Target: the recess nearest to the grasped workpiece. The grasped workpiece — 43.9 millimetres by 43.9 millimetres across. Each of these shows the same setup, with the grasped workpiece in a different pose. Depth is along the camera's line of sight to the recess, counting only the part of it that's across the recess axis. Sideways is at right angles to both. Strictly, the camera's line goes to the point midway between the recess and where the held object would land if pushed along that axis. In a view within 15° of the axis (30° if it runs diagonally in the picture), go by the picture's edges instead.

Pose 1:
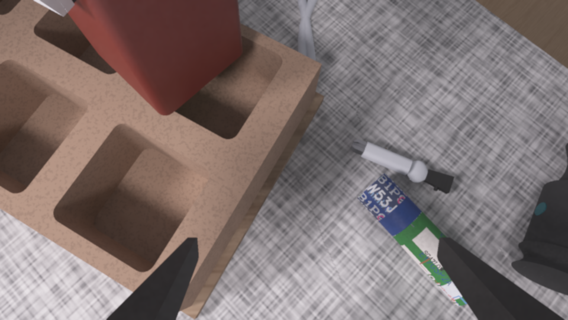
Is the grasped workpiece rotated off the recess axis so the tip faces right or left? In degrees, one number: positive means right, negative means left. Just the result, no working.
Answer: -2
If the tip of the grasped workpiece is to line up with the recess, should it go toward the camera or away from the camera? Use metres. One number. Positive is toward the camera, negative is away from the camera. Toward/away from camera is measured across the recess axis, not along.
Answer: 0.0125
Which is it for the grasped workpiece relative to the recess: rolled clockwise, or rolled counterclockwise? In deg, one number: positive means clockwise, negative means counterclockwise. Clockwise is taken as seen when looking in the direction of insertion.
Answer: 15
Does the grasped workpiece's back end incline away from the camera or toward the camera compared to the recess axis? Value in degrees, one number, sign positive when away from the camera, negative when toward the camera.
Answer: 0
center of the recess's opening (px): (214, 75)
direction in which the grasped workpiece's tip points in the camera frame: [-0.06, 0.30, 0.95]

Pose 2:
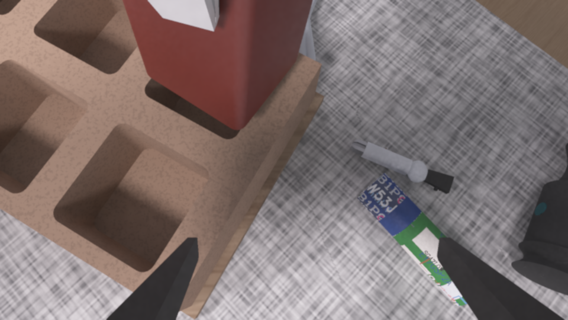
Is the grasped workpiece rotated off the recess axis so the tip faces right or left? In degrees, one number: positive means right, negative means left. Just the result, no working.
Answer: -8
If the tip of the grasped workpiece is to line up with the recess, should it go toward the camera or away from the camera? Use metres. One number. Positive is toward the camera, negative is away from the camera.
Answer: -0.0045
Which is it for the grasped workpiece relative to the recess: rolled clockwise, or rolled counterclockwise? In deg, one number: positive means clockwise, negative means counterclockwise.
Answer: 3
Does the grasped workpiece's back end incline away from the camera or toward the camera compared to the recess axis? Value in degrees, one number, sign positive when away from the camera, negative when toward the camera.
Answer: 4
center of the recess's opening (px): (214, 75)
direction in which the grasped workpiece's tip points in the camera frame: [-0.14, 0.38, 0.91]

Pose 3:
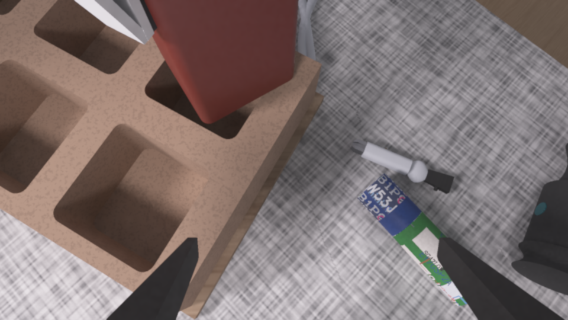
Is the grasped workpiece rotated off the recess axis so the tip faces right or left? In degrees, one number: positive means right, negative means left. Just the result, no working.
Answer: 0
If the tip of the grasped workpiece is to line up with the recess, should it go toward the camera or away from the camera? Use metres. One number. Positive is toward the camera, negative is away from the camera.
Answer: 0.0034
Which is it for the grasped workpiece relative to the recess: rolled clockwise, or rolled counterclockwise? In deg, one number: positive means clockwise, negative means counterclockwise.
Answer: 29
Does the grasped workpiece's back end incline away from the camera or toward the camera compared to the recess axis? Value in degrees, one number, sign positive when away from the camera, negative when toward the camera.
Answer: 2
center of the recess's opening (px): (214, 75)
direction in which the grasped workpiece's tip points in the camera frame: [-0.01, 0.32, 0.95]

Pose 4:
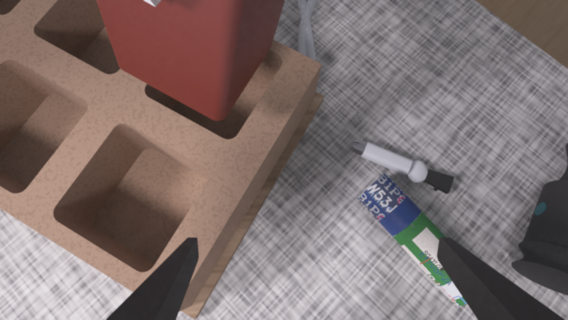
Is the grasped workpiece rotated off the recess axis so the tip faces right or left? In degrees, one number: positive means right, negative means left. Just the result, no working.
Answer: -12
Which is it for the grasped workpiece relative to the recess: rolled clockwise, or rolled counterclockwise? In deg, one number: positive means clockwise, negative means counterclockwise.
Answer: -3
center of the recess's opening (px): (214, 75)
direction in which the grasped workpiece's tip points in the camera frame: [-0.22, 0.34, 0.92]
